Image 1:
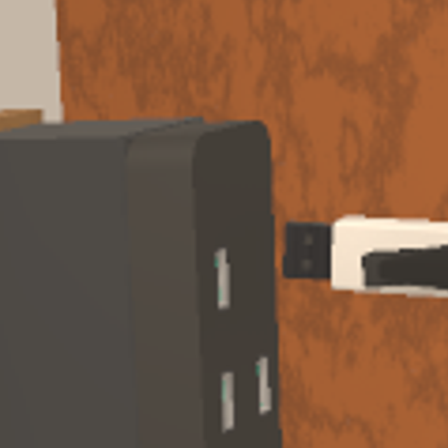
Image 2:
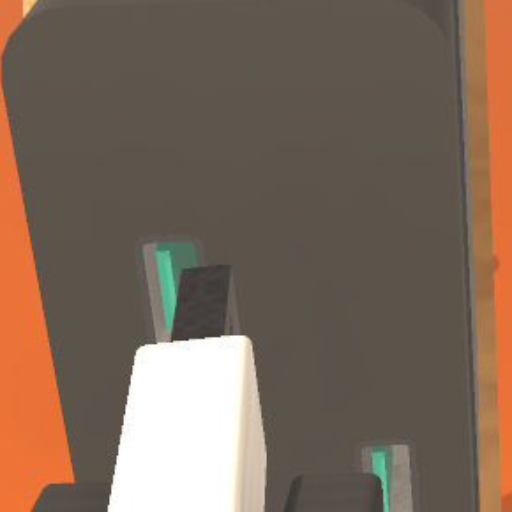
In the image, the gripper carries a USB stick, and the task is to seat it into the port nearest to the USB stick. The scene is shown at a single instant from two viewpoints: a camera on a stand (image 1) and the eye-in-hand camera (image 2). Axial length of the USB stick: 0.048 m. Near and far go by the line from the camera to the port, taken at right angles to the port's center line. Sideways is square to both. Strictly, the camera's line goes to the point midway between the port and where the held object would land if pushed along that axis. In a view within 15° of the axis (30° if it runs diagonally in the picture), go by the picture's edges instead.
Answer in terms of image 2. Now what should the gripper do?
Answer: Swing the USB stick's rear end 6° left and 3° towards the camera, pivoting on its tip. Move the USB stick 4 mm left and 8 mm away from the camera. Then push it straight in.
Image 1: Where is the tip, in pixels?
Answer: [286, 249]
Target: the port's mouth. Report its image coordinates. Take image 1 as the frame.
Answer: [222, 279]
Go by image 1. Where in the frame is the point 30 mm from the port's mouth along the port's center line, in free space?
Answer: [347, 278]
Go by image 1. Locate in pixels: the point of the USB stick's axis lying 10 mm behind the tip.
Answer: [329, 252]
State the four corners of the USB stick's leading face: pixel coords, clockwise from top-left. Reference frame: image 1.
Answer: [284, 223], [290, 220], [288, 274], [281, 277]
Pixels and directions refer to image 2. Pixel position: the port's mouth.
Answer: [175, 294]
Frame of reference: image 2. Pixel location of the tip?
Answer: [213, 316]
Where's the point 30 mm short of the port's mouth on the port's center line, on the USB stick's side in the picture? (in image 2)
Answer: [108, 493]
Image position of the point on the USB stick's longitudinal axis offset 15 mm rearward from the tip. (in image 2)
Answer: [201, 427]
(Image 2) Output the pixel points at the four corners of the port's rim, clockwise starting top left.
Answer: [141, 243], [194, 240], [207, 343], [157, 347]
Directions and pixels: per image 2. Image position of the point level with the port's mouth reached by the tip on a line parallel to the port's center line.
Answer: [233, 244]
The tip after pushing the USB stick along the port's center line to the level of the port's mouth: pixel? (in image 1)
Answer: [233, 249]
